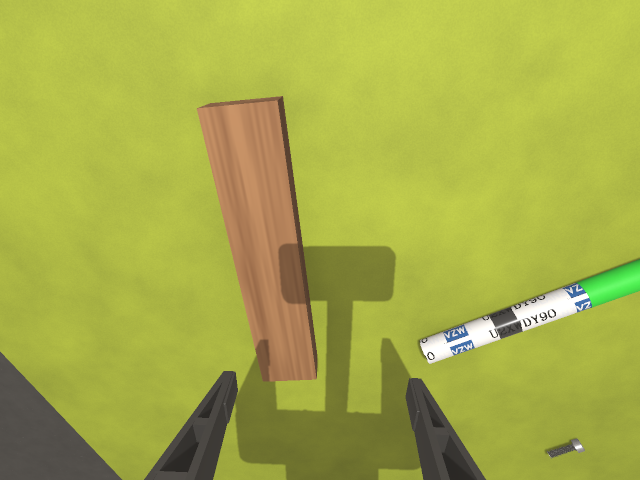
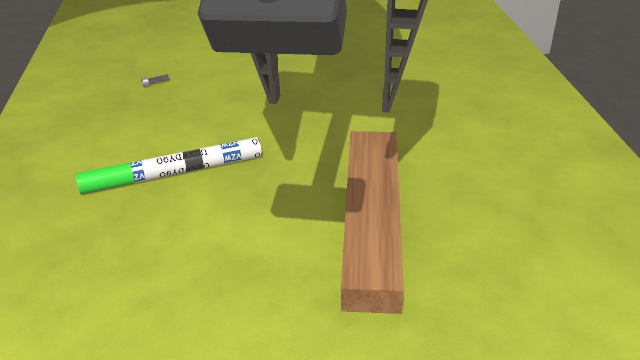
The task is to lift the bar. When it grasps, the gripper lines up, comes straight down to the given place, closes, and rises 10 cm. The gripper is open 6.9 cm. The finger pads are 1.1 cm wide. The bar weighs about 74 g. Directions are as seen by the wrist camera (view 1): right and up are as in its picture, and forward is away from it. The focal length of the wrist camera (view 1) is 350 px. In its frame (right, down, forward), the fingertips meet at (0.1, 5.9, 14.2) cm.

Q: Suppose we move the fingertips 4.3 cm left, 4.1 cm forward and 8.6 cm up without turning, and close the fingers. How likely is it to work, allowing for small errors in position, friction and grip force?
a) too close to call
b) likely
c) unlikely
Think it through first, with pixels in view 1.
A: Open fingertips: (174, 186) and (305, 190)
Their height above the table: 0.9 cm
Way in: clear.
The fingers overlap it by 1.0 cm from their tips.
Width at the pads: 3.8 cm
Once gripped, the pads press on it about 10° from head-on.
Weight: about 74 g
Center of mass: (271, 262), 4.5 cm horizontally from the middle of where it's gripped
The pads can hold that.
Answer: b

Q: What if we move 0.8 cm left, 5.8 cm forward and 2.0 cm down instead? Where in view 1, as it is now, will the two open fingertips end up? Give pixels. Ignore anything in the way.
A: (246, 375) and (367, 379)

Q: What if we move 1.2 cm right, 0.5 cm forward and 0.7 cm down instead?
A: (268, 393) and (432, 399)

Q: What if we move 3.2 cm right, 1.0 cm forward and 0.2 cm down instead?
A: (316, 375) and (475, 381)
